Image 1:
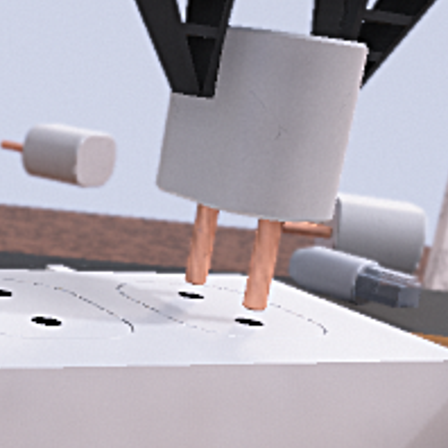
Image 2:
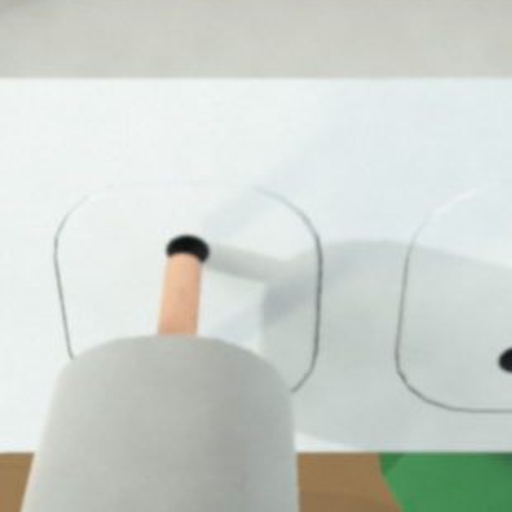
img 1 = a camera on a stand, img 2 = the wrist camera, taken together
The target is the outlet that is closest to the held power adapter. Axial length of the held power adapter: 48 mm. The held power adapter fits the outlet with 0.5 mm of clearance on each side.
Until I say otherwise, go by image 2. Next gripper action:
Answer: It's lined up and straight, so slide it straight in.
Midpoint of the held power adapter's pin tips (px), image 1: (223, 295)
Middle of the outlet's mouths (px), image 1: (218, 308)
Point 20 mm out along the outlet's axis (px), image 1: (238, 204)
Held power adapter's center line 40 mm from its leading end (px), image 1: (263, 80)
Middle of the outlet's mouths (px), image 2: (190, 308)
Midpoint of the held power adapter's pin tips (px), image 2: (186, 322)
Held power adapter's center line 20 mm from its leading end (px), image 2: (174, 470)
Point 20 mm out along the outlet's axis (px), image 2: (179, 450)
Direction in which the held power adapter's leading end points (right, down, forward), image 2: [0.00, -0.51, 0.86]
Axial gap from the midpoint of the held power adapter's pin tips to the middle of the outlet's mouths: 3 mm
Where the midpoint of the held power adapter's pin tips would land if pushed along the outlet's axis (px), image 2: (188, 306)
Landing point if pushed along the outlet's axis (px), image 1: (220, 308)
